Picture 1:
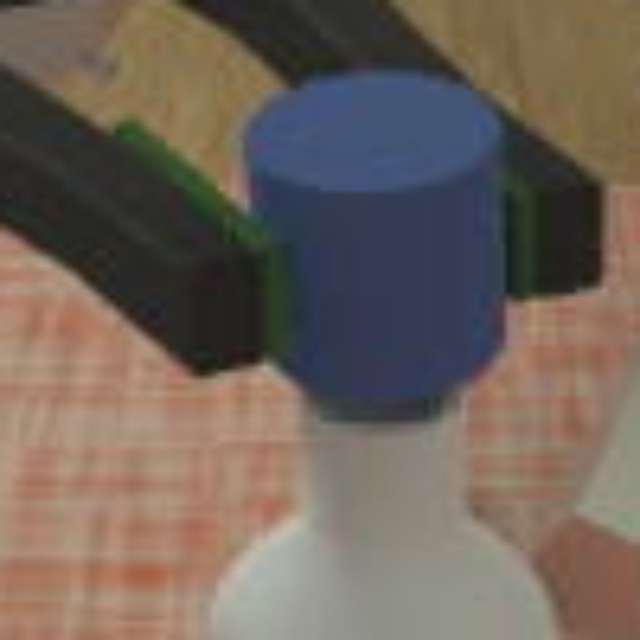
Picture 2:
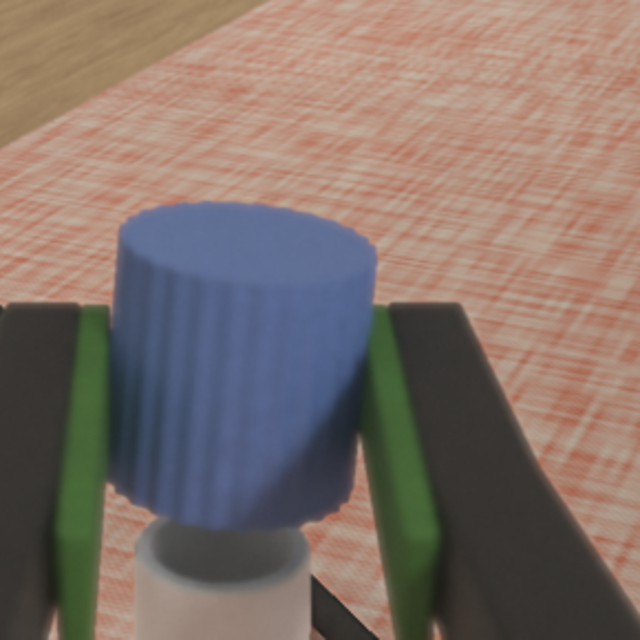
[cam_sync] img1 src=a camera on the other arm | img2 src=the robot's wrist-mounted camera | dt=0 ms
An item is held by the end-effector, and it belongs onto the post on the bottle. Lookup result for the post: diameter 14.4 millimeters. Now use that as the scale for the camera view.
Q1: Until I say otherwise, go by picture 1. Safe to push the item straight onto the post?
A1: Not yet. Tilt the item's top 2.9 deg right and 4.8 deg away from the camera, pivoting on its lower end. Move the item 1.1 mm away from the camera. Then guide it straight on.
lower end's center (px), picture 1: (385, 334)
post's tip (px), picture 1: (383, 389)
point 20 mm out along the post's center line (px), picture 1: (382, 178)
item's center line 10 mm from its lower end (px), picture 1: (378, 232)
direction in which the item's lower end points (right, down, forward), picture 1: [0.13, 0.73, 0.66]
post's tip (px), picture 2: (222, 544)
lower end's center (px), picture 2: (226, 471)
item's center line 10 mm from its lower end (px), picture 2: (237, 355)
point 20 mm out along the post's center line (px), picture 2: (223, 316)
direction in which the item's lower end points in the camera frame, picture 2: [-0.08, 0.98, 0.18]
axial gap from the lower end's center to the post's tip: 6.0 mm
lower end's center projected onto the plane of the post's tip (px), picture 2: (226, 538)
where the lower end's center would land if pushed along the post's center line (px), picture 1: (385, 395)
